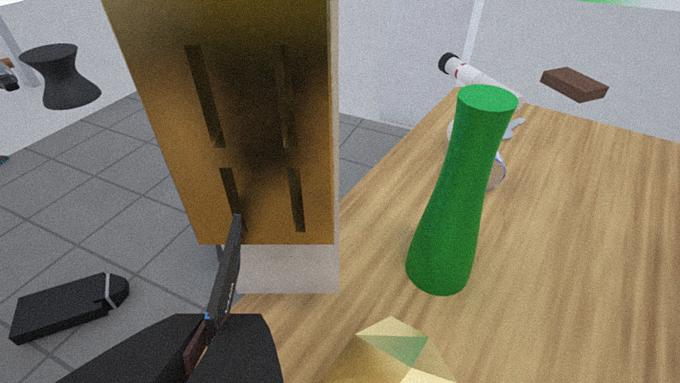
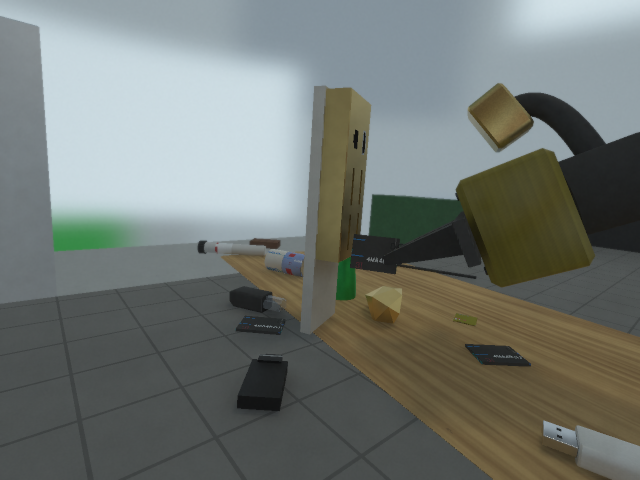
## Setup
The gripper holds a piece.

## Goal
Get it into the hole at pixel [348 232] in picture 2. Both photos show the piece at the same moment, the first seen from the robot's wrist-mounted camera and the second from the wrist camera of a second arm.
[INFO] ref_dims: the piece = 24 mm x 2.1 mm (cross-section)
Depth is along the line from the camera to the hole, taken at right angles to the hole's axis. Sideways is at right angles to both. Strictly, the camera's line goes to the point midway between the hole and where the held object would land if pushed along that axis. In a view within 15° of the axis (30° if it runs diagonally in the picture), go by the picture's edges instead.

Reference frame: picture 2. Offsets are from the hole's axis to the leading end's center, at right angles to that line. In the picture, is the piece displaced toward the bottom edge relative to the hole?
Yes
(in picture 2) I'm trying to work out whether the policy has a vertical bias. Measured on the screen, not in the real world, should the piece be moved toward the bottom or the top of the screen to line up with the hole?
Top
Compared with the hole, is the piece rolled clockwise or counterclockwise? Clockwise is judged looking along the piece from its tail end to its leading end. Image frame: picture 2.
Clockwise
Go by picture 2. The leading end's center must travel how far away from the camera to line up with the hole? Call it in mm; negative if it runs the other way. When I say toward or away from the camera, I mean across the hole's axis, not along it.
-1.3
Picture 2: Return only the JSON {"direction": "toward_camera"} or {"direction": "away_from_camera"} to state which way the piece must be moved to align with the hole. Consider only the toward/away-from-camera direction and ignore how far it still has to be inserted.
{"direction": "toward_camera"}
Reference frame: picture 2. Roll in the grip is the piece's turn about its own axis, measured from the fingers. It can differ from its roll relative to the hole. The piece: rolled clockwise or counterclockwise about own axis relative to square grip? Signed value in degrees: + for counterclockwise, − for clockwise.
-11.1
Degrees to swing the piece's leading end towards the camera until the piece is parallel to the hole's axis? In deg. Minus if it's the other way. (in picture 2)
-1.2
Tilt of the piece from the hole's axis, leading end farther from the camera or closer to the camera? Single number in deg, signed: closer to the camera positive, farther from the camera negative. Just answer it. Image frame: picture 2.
1.2
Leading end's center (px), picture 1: (237, 241)
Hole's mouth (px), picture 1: (234, 202)
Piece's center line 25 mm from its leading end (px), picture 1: (218, 317)
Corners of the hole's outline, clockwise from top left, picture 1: (218, 167), (231, 167), (248, 232), (237, 232)
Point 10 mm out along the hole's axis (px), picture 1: (226, 228)
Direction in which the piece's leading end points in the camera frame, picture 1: [-0.02, -0.65, 0.76]
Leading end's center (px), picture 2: (352, 250)
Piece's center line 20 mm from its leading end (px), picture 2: (380, 254)
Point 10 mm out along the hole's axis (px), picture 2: (362, 233)
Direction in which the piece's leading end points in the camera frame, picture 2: [-0.92, -0.11, 0.38]
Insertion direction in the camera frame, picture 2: [-0.91, -0.12, 0.40]
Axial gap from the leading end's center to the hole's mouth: 3.7 mm
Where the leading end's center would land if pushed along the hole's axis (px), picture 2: (347, 250)
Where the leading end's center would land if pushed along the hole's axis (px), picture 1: (239, 232)
